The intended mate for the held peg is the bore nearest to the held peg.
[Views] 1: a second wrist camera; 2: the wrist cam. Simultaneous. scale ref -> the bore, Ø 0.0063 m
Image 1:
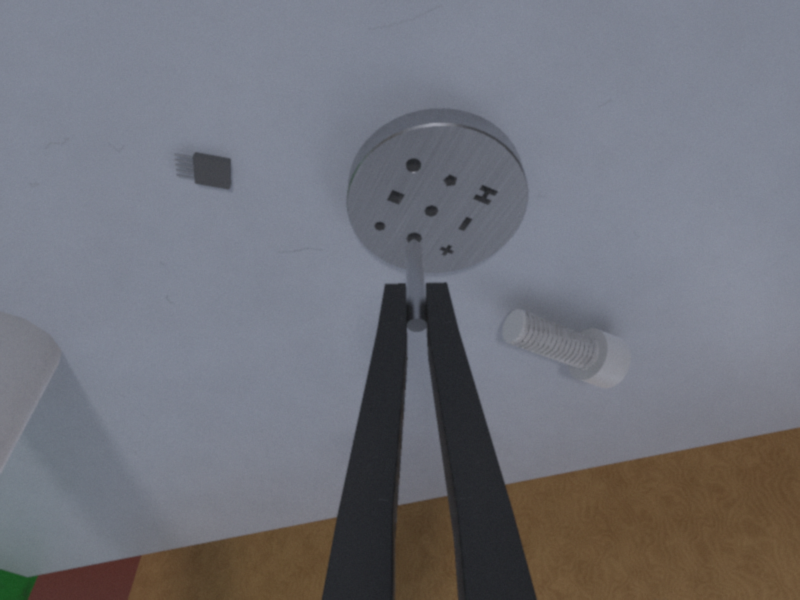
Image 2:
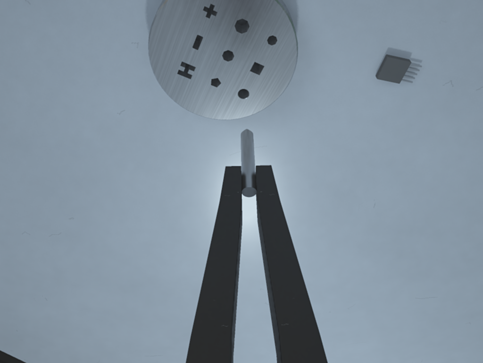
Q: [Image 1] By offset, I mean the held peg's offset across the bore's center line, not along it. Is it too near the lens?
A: No

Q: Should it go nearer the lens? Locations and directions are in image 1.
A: Yes

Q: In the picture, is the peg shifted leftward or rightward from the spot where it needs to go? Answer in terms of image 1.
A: It's shifted leftward.

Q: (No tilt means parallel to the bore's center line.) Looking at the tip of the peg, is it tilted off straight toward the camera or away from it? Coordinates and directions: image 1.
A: Away
